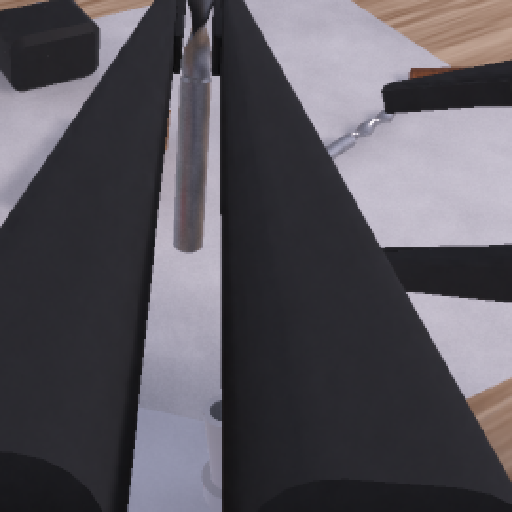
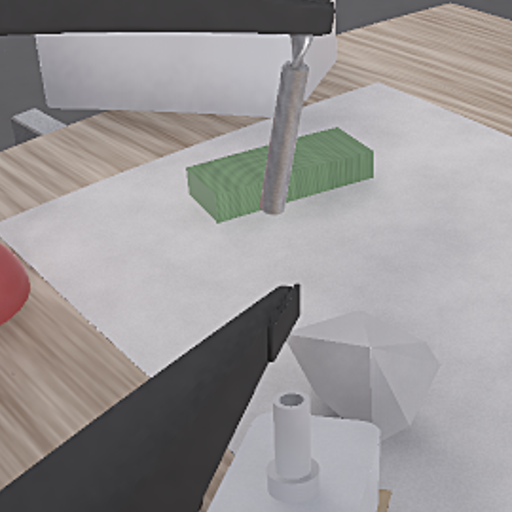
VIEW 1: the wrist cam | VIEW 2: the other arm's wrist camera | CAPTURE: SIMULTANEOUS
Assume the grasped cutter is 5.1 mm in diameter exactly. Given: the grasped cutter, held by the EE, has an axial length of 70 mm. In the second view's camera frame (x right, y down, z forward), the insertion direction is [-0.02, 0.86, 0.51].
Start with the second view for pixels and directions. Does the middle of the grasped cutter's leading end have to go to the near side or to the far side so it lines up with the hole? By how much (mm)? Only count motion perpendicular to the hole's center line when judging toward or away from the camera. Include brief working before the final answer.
The second view: leading end at (271, 210), hole at (291, 399)
The first view: leading end at (187, 247), hole at (224, 410)
Let g be the gap along the axis, d the offset away from the second view's camera, and s the offset to the right in the second view
s ≈ -3.4 mm
In the second view it looks 38.4 mm out along the axis: 0.86 g + 0.51 d = 38.4
In the first view it looks -3.0 mm across the axis (right is positive): -0.99 d + 0.14 s = -3.0
Solving: g = 43.1 mm, d = 2.5 mm
So: near side, 2.5 mm
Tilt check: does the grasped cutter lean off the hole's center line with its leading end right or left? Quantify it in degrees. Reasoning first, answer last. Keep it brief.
Leading end at (271, 210)
30 mm back along its center line: (295, 71)
If it were straight, that would be at (269, 64)
The difference has a component of 25.0 px right
At about 5.26 px/mm, that's 25.0 / 5.26 = 4.8 mm
Its rear end leans asin(4.8 / 30) = 9° that way, so its leading end points left
So: left, 9 degrees
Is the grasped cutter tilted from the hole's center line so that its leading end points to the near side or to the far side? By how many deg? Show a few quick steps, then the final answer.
If it were straight, the grasped cutter would be seen about 71° from end-on
It's seen about 64° from end-on
Its rear end leans 71 - 64 = 7° to the near side, so its leading end points to the far side
So: far side, 7 degrees
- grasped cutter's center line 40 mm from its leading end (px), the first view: (198, 24)
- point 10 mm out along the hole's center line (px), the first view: (219, 373)
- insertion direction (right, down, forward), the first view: [0.14, 0.86, 0.49]
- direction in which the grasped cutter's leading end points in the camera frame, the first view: [-0.01, 0.93, 0.38]
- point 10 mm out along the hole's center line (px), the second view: (290, 359)
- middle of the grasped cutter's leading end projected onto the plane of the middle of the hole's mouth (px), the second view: (276, 394)
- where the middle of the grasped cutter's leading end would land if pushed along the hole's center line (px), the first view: (210, 423)
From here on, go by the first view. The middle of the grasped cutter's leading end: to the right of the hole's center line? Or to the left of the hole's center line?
left
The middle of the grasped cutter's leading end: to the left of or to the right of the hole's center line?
left
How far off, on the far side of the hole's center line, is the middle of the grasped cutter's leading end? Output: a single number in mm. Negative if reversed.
-3.0
